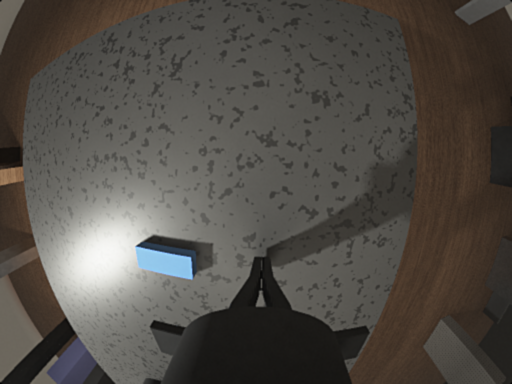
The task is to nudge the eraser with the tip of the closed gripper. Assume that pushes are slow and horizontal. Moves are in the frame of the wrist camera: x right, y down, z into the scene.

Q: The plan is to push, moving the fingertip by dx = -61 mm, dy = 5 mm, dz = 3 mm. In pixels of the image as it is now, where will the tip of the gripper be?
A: (190, 267)

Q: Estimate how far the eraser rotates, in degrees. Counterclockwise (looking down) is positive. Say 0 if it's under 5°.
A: 0
